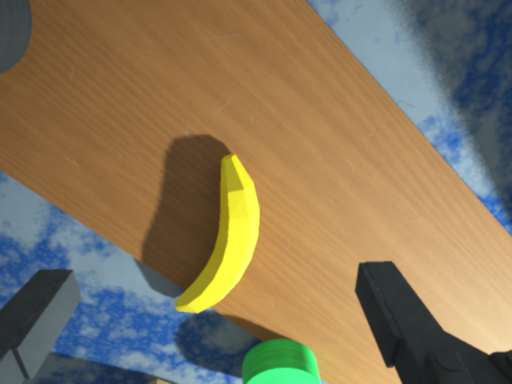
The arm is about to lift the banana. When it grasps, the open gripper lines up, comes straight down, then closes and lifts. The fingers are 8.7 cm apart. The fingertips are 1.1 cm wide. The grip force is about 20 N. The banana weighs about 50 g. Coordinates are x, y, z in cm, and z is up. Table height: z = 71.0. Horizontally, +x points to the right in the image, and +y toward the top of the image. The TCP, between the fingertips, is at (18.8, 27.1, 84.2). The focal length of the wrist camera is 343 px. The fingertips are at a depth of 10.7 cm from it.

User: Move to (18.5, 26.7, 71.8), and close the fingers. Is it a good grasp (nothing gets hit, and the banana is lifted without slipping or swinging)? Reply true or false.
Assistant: false
